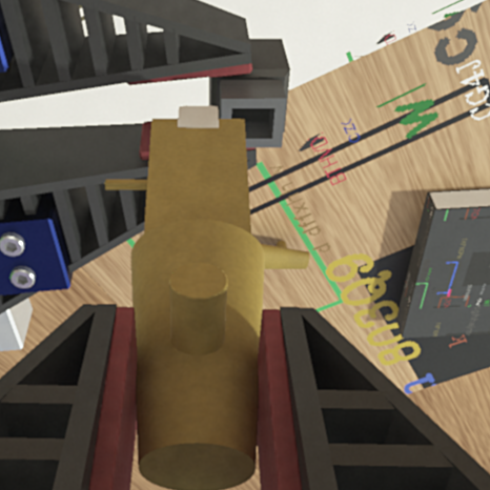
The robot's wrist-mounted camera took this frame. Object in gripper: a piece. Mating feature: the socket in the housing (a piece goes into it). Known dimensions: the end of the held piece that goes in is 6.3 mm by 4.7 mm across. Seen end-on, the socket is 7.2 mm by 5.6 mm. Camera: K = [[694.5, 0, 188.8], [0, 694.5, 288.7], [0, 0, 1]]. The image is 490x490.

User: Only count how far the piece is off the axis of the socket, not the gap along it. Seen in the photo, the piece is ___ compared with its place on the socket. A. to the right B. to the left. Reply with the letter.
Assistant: B
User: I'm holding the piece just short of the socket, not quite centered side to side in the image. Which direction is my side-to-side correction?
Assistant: Rightward.
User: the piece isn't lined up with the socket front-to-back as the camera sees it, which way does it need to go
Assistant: back, away from the camera
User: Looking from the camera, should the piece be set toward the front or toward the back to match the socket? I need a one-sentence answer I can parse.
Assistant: It should be set toward the back.
